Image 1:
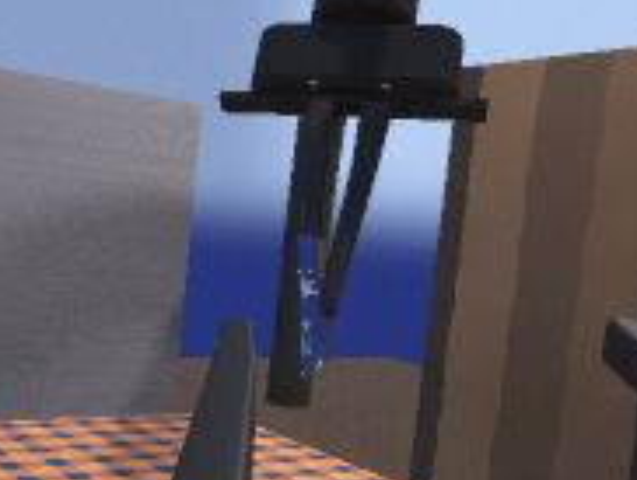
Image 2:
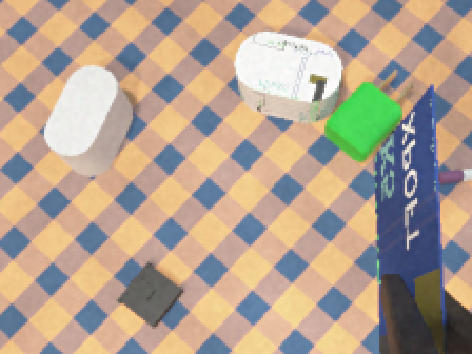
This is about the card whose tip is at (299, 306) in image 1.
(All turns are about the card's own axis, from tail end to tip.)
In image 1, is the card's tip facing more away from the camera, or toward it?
Toward
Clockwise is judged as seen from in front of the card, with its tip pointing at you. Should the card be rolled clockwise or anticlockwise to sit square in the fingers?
Clockwise
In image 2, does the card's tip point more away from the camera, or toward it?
Away
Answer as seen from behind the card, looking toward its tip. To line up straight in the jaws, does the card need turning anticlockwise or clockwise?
Anticlockwise
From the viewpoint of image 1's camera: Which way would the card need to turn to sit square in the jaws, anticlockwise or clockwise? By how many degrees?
7° clockwise
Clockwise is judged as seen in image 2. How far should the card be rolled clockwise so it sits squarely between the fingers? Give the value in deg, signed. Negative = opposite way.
-7
